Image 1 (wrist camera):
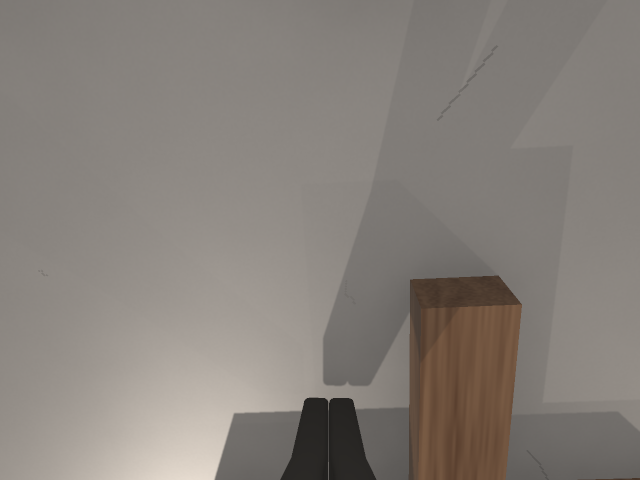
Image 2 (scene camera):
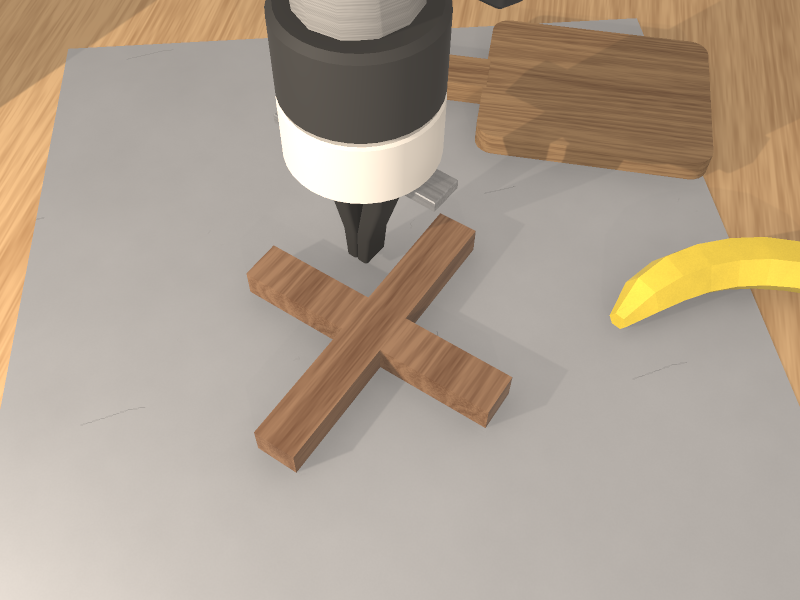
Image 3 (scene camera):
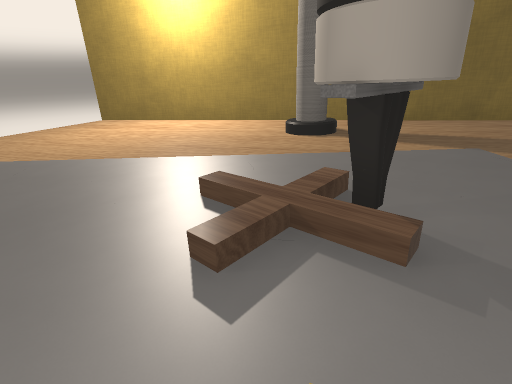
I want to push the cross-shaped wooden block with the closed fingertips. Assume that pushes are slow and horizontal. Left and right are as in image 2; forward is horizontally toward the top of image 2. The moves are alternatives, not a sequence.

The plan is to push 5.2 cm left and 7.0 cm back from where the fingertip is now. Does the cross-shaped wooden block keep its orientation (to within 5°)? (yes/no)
no

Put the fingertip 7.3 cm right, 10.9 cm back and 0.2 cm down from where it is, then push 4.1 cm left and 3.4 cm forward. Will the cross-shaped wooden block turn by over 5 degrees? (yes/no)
no

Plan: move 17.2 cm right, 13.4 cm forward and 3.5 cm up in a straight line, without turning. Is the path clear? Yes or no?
Yes

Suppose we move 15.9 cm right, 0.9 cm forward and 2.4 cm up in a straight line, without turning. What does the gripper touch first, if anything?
The cross-shaped wooden block

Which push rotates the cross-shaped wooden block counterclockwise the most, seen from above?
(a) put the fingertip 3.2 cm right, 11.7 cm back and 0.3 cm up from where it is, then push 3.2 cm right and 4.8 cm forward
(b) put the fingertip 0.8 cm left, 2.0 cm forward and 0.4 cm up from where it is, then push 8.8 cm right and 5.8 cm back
(a)

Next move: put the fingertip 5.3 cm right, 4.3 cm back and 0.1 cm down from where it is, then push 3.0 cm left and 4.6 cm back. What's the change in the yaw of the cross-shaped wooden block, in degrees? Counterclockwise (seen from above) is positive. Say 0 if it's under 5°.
-28
